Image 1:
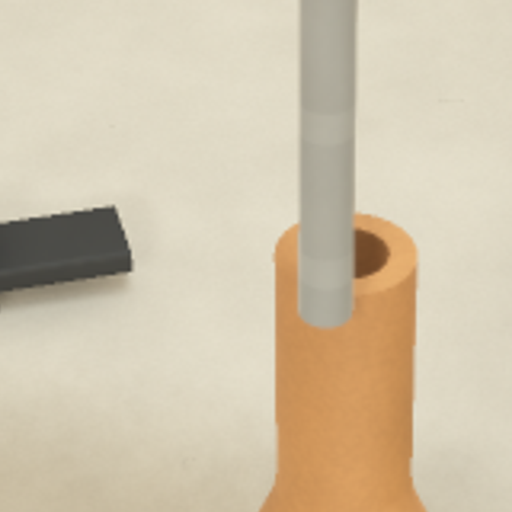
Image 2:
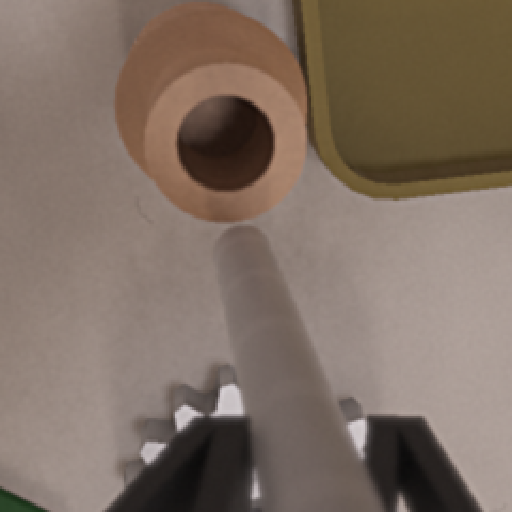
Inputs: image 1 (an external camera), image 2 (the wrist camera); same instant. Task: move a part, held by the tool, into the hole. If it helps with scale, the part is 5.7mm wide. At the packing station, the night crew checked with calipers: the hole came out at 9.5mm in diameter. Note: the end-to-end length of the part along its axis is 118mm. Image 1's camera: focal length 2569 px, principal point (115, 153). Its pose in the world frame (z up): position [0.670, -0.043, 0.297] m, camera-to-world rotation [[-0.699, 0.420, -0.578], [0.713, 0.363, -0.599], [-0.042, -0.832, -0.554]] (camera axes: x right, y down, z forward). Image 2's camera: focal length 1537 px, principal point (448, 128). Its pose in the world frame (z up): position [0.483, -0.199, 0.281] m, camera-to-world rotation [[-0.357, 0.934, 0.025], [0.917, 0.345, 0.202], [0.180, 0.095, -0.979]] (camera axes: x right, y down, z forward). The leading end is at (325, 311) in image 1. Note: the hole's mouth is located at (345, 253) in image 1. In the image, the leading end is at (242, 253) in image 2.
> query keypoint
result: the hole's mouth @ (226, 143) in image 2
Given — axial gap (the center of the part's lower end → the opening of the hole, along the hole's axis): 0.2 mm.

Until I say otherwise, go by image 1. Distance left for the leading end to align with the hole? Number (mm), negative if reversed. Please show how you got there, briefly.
Leading end at (325, 311), hole at (345, 253)
Gap along the axis ≈ 0.2 mm
Pushed straight in, it lands at (325, 312)
Its miss has a component of 20.0 px left
Scale that way ≈ 9.41 px/mm
Offset = 20.0 / 9.41 = 2.1 mm
Answer: -2.1
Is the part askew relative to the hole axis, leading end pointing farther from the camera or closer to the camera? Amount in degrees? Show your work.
If it were straight, the part would be seen about 53° from end-on
It's seen about 53° from end-on
Its tail end leans 53 - 53 = 0°
Answer: 0°
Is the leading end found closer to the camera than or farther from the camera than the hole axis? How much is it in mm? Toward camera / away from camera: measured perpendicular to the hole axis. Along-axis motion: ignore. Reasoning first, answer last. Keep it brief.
Leading end at (325, 311), hole at (345, 253)
Gap along the axis ≈ 0.2 mm
Pushed straight in, it lands at (325, 312)
Its miss has a component of 59.5 px closer to the camera
Scale that way ≈ 5.59 px/mm
Offset = 59.5 / 5.59 = 10.6 mm
Answer: closer, 10.6 mm
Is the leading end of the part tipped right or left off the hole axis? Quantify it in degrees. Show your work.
Leading end at (325, 311)
30 mm back along its center line: (327, 68)
If it were straight, that would be at (326, 68)
The difference has a component of 1.3 px right
At about 10.19 px/mm, that's 1.3 / 10.19 = 0.1 mm
Its tail end leans asin(0.1 / 30) = 0° that way
Answer: 0°
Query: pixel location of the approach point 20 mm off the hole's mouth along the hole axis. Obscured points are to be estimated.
(347, 97)
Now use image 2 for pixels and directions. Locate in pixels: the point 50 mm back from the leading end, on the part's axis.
(283, 388)
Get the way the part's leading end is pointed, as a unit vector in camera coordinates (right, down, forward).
[-0.18, -0.10, 0.98]
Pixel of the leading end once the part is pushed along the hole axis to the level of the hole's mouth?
(242, 253)
